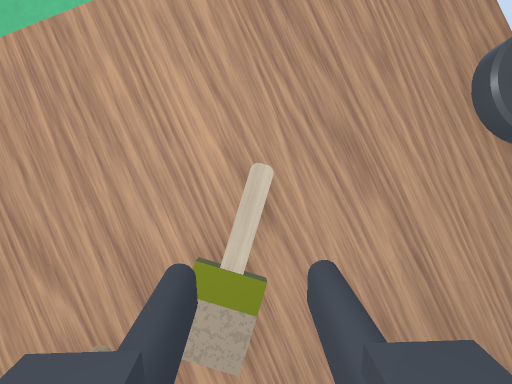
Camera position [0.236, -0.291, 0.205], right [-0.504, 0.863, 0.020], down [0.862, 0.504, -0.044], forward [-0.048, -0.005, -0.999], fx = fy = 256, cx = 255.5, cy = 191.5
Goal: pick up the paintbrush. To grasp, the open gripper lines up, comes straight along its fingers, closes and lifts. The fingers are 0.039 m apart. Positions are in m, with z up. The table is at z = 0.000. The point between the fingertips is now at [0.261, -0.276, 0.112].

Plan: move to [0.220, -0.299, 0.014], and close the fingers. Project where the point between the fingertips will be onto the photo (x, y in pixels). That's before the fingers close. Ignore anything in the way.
[252, 179]

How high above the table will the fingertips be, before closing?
0.014 m

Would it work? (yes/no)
no
